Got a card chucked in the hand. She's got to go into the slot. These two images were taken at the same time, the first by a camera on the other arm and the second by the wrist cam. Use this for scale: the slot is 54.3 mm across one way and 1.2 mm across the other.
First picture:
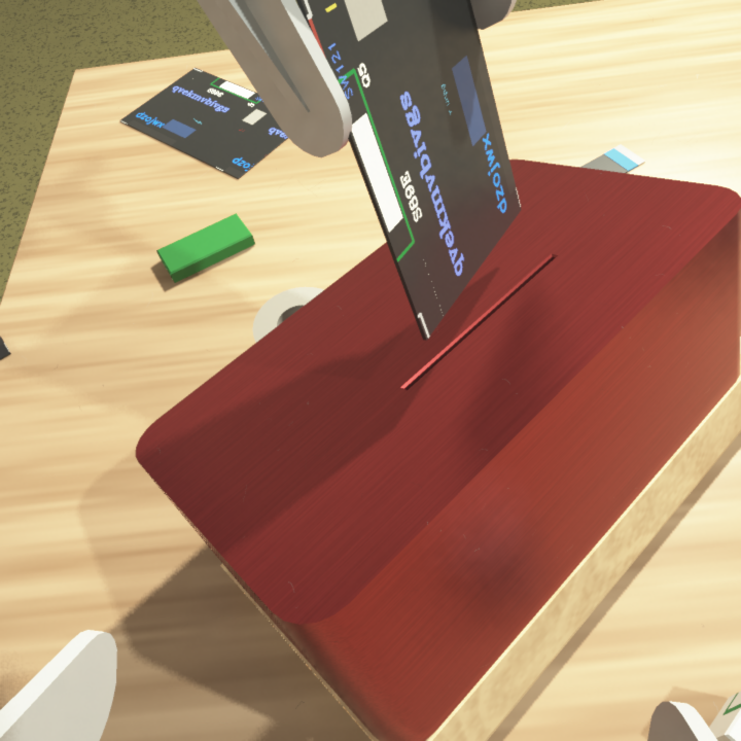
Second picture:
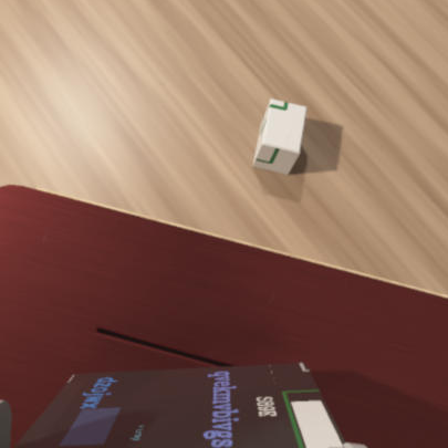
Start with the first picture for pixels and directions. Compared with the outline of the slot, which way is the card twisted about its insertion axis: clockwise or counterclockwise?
It's twisted counterclockwise.
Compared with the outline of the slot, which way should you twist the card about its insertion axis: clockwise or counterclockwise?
Twist it clockwise.
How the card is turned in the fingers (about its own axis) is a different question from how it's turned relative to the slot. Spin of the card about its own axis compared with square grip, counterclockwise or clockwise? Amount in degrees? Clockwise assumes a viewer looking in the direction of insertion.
10° counterclockwise
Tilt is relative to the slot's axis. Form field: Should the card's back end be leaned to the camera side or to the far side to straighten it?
The back end should be leaned 4° to the camera side.
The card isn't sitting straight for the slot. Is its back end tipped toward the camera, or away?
Away
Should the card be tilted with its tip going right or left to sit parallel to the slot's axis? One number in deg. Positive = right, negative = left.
-1
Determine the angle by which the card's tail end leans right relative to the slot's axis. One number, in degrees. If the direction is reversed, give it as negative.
-1
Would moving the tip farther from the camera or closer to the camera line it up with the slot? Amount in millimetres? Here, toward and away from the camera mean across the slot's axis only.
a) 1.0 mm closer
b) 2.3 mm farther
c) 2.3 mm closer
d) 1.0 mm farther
c
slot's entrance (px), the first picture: (483, 317)
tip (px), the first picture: (477, 269)
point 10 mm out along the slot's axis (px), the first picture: (473, 284)
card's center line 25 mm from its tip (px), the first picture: (447, 169)
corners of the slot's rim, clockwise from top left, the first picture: (406, 384), (549, 257), (553, 258), (410, 385)
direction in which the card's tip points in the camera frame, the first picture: [0.34, 0.76, 0.55]
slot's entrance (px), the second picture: (199, 358)
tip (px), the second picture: (188, 370)
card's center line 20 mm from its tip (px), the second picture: (182, 399)
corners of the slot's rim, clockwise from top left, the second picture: (101, 329), (300, 384), (299, 389), (100, 333)
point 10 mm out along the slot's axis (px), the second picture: (200, 368)
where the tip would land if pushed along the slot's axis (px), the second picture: (188, 358)
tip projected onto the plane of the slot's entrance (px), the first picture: (489, 310)
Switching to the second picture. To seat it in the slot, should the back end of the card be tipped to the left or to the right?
right
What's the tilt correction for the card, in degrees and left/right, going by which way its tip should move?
3° left
